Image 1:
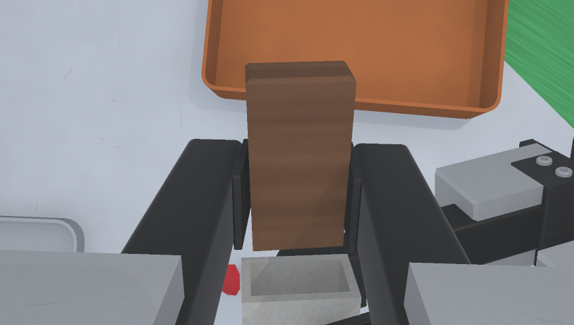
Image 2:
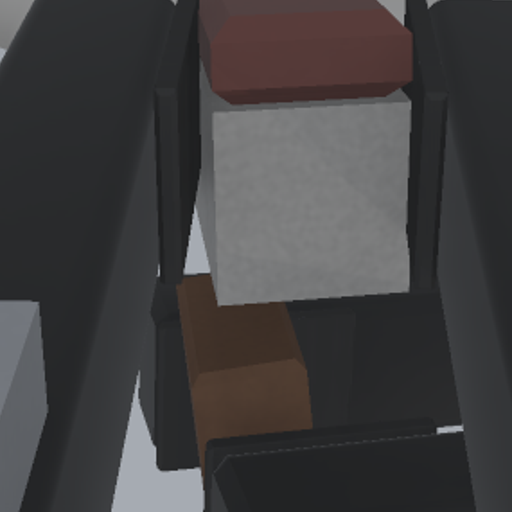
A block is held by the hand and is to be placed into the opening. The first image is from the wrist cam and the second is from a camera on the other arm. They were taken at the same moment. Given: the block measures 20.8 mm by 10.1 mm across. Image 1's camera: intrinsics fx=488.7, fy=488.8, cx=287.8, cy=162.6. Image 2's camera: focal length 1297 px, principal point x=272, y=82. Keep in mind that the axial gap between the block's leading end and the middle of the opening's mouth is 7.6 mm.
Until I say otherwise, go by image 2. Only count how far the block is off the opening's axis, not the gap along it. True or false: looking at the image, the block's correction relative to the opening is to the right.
True

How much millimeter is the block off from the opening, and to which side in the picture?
5 mm to the left

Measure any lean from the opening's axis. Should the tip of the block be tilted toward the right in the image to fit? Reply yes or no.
yes

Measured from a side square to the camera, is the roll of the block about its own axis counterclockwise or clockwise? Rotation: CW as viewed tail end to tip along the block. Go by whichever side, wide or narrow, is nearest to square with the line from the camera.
Clockwise

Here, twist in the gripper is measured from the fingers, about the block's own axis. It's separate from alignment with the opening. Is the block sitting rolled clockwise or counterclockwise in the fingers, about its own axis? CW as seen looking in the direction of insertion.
Counterclockwise

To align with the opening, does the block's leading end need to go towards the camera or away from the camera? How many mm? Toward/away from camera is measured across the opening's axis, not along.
0 mm

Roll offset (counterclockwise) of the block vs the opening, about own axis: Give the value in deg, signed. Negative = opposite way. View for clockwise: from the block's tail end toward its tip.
0

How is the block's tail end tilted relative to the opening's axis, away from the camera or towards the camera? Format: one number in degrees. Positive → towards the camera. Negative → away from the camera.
-2
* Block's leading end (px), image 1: x=295, y=237
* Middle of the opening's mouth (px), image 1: x=298, y=276
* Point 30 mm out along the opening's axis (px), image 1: x=302, y=162
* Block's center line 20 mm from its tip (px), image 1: x=297, y=165
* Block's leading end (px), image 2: x=235, y=315
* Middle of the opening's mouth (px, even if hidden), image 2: x=290, y=237
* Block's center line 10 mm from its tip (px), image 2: x=246, y=407
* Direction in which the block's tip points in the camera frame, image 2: [-0.10, -0.95, -0.31]
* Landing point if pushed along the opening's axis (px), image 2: x=233, y=240
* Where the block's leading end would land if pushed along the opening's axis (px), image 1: x=294, y=262

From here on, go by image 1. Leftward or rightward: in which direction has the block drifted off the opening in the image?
Leftward
